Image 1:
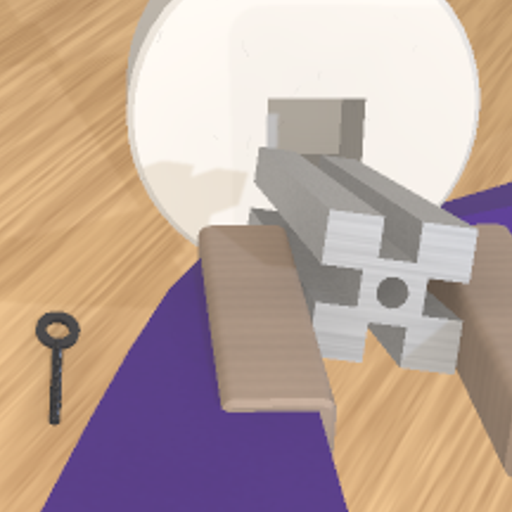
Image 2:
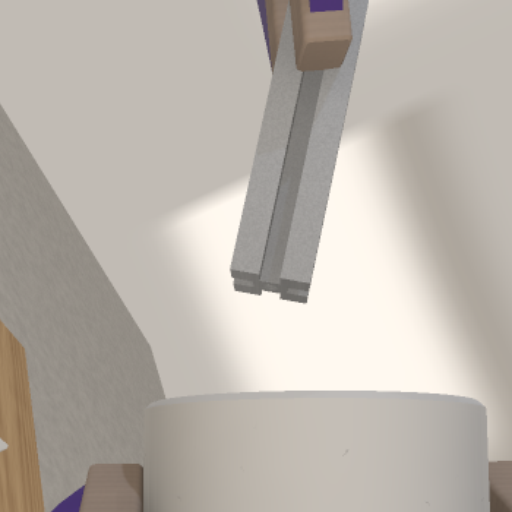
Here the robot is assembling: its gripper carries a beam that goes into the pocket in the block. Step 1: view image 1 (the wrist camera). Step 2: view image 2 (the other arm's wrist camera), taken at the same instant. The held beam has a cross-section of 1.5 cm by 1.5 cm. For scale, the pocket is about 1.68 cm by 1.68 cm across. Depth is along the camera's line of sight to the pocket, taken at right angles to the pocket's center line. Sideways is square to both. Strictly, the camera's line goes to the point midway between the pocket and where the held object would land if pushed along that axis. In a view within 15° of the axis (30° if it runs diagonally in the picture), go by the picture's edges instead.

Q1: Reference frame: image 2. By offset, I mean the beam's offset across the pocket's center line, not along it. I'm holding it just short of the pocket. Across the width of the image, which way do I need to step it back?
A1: To the right.
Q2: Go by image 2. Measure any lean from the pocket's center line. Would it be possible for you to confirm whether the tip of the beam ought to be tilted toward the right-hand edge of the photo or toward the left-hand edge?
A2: It ought to be tilted toward the right-hand edge.
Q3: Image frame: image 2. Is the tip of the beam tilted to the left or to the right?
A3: The tip is tilted to the left.
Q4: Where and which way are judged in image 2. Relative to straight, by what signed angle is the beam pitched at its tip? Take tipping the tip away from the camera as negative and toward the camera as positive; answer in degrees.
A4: +2°
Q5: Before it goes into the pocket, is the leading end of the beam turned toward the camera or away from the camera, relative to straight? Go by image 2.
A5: toward
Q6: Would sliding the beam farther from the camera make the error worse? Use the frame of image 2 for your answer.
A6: Yes
